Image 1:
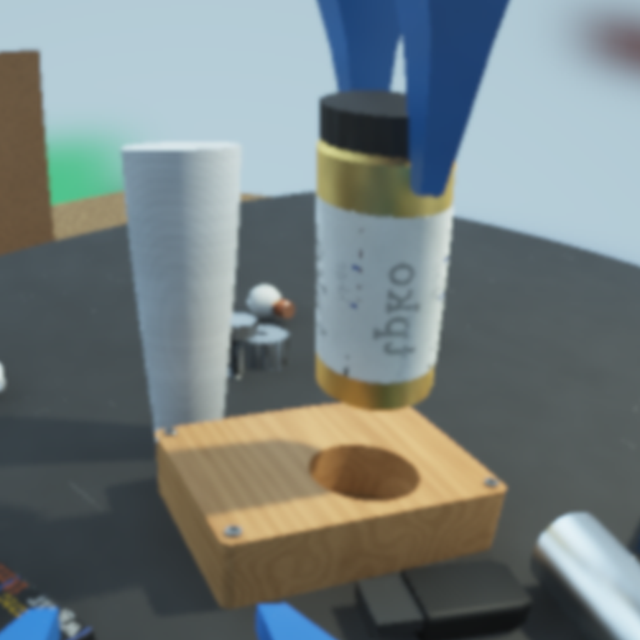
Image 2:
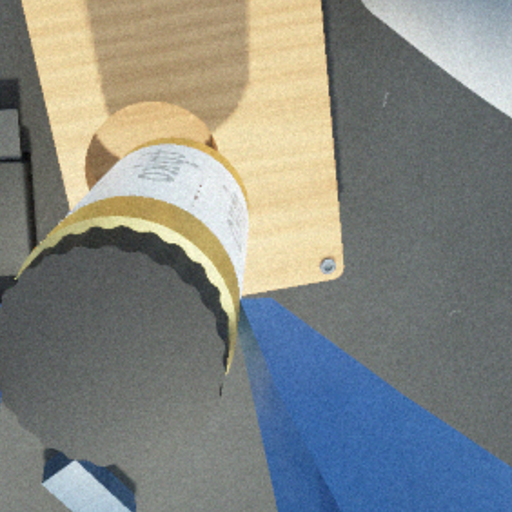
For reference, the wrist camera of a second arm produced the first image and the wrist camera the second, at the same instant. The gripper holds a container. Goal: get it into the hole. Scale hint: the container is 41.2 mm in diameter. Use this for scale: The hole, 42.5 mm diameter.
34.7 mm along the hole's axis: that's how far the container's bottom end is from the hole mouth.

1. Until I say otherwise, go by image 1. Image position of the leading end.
(373, 380)
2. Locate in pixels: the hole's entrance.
(364, 471)
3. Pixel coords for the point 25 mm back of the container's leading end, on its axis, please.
(378, 320)
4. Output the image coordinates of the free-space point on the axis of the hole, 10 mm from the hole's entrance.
(367, 447)
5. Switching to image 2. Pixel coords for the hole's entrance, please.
(152, 169)
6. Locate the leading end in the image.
(174, 210)
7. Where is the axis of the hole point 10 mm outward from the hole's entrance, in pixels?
(154, 179)
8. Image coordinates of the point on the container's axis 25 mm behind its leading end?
(163, 235)
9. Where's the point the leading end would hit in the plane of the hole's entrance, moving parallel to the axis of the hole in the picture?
(167, 173)
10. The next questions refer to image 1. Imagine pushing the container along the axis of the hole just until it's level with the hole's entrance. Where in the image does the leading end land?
(363, 464)
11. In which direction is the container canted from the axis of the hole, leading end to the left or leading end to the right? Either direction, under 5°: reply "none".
none
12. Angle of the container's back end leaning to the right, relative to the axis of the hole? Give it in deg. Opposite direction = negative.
-1
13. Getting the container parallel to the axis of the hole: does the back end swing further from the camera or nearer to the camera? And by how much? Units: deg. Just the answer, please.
12° further
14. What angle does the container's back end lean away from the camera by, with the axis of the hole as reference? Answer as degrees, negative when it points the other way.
-12
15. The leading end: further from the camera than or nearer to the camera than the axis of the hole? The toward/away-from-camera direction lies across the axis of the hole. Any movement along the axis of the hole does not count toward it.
further
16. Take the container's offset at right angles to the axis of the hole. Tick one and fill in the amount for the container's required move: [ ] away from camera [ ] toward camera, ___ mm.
Toward camera, 5 mm
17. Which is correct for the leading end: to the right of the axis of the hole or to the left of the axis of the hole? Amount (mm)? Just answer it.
1 mm left
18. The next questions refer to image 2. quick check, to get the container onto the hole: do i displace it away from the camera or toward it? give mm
toward the camera, 2 mm
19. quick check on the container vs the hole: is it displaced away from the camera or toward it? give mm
away from the camera, 2 mm
